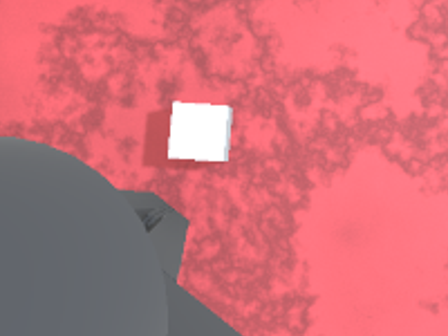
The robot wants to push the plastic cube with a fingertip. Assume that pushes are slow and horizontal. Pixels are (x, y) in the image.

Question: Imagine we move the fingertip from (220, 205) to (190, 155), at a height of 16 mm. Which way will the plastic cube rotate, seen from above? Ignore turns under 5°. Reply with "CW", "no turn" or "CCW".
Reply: CW
